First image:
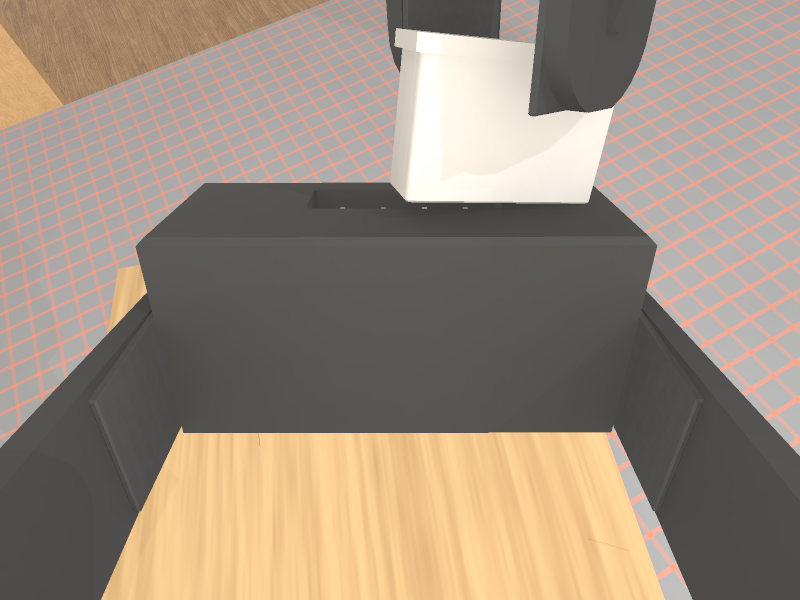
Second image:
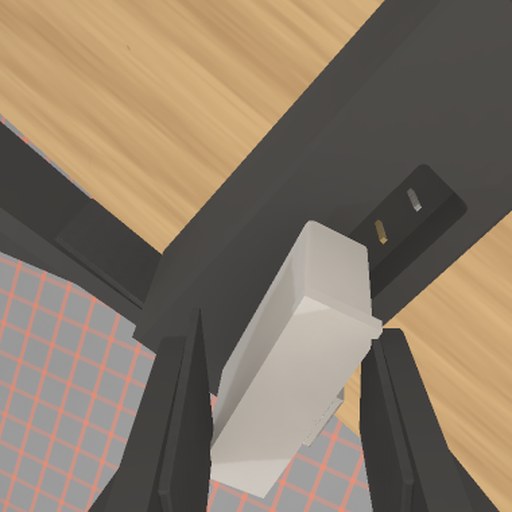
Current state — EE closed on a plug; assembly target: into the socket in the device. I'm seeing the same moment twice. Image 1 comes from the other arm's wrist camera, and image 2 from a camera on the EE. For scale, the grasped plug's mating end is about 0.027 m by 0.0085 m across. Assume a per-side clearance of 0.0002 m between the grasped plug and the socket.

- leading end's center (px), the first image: (489, 194)
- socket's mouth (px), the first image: (403, 198)
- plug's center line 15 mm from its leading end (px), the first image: (510, 78)
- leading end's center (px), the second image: (290, 313)
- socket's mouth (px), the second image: (368, 260)
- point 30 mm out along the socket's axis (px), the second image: (398, 391)
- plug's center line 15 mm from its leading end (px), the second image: (283, 384)
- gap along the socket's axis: 1.5 mm
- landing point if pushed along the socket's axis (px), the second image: (290, 308)
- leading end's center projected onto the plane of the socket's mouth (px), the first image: (489, 204)

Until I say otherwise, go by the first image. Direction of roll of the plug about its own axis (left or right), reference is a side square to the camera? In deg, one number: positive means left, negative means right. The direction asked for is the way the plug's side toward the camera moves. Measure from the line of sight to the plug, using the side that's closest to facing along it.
-26.9

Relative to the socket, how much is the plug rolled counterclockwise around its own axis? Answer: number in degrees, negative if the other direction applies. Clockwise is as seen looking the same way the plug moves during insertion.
15.5

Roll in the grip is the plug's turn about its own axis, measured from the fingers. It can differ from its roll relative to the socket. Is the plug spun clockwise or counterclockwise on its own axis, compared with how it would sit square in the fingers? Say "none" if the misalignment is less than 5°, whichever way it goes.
clockwise

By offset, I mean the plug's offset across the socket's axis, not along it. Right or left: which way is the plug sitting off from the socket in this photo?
right

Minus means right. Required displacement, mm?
12.1 mm

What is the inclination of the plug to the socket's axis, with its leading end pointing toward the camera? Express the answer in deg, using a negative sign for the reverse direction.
1.5

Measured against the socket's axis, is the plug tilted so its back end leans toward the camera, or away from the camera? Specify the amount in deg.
away, 1.5°

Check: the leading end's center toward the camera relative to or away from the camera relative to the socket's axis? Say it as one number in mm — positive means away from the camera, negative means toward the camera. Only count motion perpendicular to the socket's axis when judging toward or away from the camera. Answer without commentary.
-1.7

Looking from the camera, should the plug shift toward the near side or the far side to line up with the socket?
Far side

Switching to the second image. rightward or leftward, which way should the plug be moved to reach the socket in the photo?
rightward

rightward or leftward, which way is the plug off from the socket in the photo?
leftward
